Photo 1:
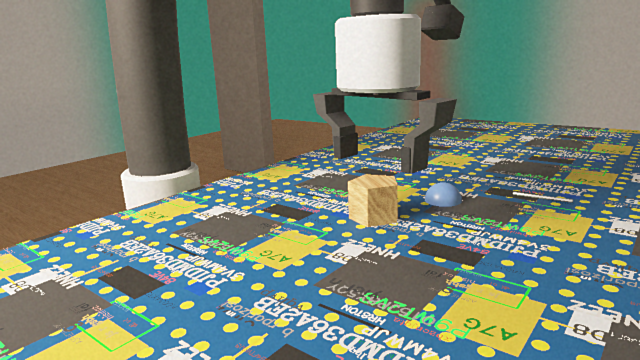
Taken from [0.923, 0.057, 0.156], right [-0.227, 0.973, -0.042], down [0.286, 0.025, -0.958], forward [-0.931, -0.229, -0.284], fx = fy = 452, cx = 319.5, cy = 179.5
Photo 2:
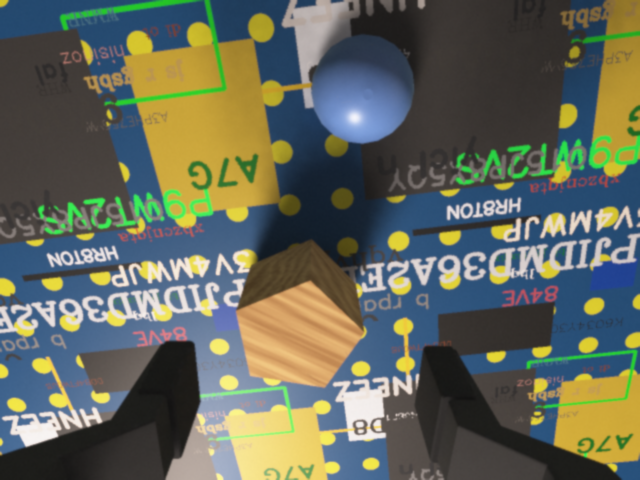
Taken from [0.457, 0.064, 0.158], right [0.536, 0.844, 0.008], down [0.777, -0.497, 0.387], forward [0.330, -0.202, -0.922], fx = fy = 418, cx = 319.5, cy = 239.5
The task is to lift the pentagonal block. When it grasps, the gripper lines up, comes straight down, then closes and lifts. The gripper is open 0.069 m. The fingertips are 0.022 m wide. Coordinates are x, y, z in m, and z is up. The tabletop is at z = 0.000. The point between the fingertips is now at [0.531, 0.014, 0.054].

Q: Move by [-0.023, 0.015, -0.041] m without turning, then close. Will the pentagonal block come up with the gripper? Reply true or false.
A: false

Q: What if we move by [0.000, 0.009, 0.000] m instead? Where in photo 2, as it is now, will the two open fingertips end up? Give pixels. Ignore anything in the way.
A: [220, 360] and [442, 365]

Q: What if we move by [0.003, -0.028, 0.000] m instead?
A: [138, 415] and [348, 419]
